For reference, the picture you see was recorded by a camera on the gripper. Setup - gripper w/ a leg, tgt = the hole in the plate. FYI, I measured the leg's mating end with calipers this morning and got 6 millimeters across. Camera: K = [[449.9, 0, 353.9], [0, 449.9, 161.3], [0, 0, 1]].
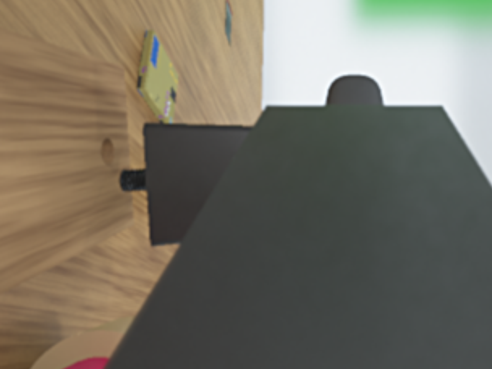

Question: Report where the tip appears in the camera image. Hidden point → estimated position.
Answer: x=123, y=180
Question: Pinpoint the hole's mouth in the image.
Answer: x=107, y=151
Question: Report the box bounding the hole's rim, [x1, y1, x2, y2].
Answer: [101, 138, 114, 165]
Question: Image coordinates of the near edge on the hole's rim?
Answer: x=101, y=151
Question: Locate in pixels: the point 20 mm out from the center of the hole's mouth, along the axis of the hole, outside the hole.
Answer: x=189, y=149
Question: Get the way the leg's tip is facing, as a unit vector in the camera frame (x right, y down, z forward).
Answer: [-1.00, 0.03, -0.07]
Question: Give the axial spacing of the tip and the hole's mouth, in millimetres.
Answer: 2.8 mm
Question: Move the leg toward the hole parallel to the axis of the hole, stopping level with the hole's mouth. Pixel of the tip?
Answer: x=112, y=180
